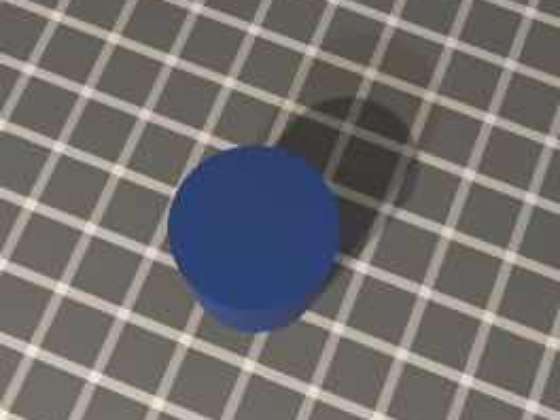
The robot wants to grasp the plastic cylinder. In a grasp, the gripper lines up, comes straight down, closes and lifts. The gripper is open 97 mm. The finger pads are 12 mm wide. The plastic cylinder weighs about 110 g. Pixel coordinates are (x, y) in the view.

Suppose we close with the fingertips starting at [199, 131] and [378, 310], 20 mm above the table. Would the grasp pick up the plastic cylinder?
Yes.
